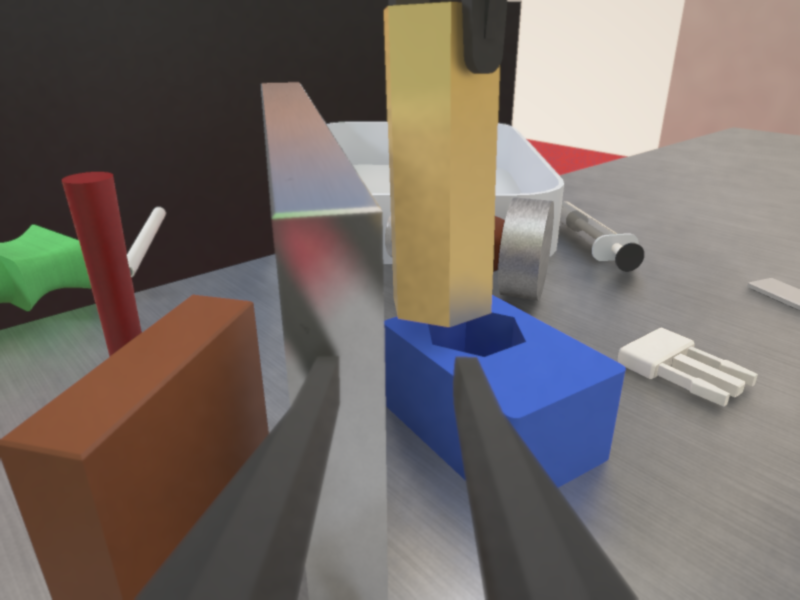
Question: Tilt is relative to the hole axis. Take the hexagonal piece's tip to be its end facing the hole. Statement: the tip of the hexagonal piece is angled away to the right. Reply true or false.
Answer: true
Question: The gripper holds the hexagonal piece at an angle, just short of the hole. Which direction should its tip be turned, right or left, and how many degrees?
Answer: Left, 2 degrees
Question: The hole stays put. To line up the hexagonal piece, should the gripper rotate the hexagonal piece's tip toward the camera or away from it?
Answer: Rotate the tip 3° away from the camera.
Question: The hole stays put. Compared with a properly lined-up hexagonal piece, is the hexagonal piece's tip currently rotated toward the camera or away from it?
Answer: The tip is rotated 3° toward the camera.
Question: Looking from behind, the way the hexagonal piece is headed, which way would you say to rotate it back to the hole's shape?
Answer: Clockwise.
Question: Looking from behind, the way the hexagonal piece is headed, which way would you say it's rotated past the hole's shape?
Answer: Counterclockwise.
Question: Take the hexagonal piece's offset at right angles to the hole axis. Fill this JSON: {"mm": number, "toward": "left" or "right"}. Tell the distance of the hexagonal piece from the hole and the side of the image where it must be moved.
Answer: {"mm": 11.0, "toward": "right"}
